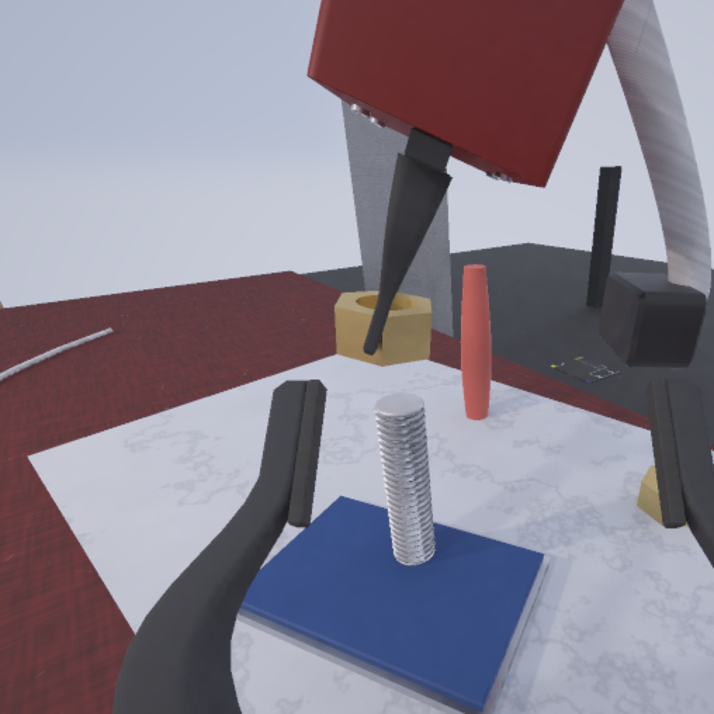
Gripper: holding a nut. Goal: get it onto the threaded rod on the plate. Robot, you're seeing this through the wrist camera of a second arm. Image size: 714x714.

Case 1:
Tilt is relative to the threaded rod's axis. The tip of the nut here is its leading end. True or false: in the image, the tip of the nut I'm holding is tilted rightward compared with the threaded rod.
False
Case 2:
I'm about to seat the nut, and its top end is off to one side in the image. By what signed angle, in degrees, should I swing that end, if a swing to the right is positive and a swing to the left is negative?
-6°
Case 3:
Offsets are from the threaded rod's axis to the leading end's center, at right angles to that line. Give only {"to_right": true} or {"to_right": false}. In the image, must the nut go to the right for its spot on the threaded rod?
{"to_right": true}
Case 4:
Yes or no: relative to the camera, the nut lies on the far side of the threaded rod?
Yes
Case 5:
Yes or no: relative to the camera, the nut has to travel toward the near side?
Yes
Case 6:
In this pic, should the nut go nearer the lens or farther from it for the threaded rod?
Nearer
